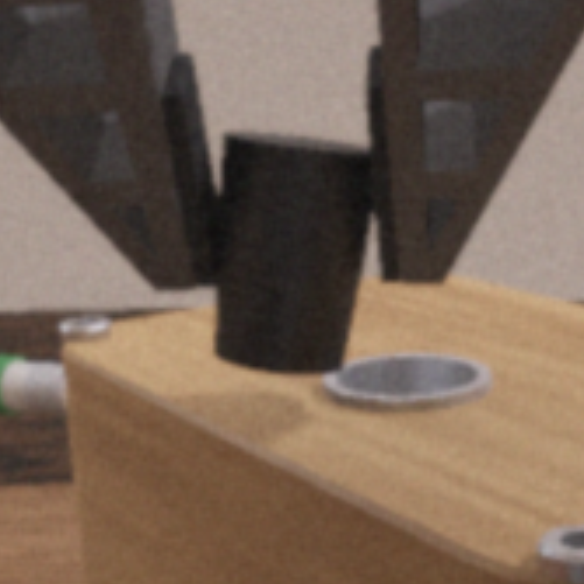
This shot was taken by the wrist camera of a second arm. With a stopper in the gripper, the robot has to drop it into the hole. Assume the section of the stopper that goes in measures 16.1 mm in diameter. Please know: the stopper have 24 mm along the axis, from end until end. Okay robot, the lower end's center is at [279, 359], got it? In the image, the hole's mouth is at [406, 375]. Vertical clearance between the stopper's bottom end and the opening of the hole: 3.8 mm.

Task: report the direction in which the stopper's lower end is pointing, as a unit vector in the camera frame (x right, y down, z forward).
[-0.12, 0.97, 0.20]
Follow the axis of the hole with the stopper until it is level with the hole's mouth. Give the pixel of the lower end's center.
[281, 393]
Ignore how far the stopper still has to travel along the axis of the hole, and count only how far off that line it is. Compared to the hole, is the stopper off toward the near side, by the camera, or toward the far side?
Toward the near side, 5 mm.
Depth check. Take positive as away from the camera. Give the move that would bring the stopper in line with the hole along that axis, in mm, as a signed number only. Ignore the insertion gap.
+5
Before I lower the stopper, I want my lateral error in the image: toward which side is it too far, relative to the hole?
The left.
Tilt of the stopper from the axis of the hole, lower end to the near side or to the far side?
near side
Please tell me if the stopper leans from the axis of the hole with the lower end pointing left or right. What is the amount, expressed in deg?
9° left
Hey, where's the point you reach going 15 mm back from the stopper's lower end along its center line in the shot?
[294, 223]
